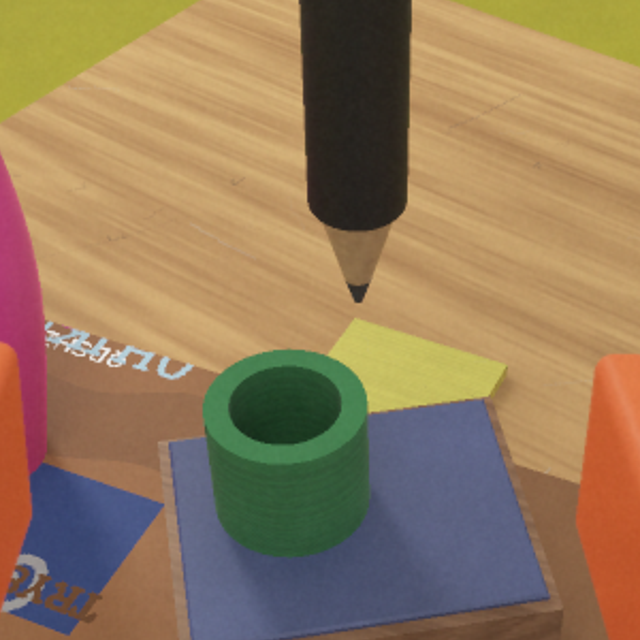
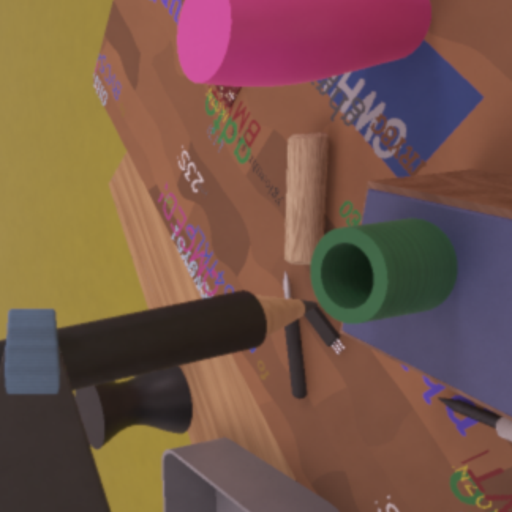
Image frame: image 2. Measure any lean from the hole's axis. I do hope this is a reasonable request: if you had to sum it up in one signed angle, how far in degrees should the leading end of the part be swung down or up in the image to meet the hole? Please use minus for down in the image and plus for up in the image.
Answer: -2°
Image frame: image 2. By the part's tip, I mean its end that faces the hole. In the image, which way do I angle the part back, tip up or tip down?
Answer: Tip down
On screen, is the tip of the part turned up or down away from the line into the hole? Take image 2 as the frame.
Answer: up
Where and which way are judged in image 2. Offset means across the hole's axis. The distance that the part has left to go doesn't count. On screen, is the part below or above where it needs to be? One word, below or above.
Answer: below
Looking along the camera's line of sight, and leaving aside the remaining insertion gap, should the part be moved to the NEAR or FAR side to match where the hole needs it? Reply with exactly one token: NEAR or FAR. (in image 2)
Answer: FAR
